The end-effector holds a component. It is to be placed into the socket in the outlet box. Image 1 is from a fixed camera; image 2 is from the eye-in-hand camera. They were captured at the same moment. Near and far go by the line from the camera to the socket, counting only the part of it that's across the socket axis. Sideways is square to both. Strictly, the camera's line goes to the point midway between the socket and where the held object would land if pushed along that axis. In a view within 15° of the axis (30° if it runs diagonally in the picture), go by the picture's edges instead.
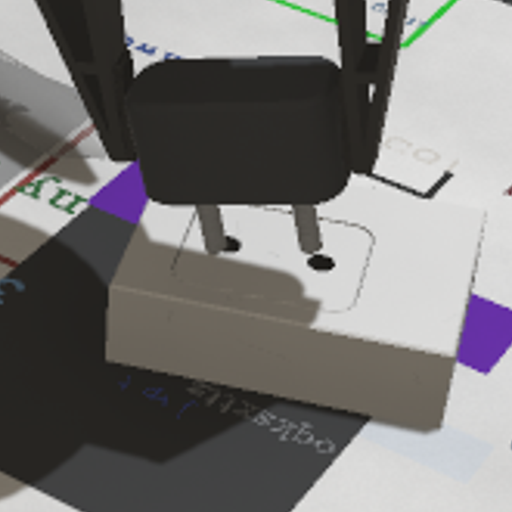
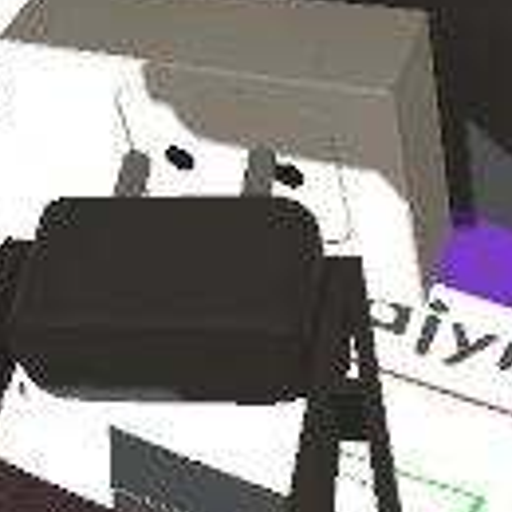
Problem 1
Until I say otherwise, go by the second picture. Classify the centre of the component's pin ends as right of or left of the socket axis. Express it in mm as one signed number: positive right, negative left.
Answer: -5.2

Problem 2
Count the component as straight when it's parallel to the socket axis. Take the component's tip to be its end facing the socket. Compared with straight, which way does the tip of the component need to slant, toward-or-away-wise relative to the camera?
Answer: Toward the camera

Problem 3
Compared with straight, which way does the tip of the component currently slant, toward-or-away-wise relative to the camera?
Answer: Away from the camera

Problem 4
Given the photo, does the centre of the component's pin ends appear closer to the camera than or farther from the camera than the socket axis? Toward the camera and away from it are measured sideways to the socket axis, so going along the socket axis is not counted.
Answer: Closer

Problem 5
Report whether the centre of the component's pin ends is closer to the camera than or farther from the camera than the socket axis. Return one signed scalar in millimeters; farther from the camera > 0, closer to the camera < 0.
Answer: -9.5

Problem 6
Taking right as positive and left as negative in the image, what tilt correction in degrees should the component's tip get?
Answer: 12.2°

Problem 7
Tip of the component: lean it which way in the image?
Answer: Right

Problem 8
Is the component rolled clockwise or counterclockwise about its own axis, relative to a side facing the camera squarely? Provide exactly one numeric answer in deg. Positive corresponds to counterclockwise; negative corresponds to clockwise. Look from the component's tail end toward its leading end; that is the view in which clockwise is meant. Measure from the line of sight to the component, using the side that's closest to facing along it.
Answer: +20.1
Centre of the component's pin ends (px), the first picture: (263, 249)
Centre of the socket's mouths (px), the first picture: (274, 253)
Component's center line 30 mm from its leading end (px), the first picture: (237, 116)
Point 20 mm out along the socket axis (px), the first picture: (283, 171)
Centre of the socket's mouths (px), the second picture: (233, 167)
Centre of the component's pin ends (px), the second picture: (199, 157)
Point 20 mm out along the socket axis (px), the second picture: (184, 260)
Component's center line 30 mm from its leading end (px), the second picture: (166, 318)
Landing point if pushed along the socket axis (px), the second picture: (222, 117)
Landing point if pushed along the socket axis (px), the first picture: (260, 285)

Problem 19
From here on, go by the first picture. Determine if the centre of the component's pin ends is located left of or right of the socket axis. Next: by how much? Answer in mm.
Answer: Left, 2.1 mm
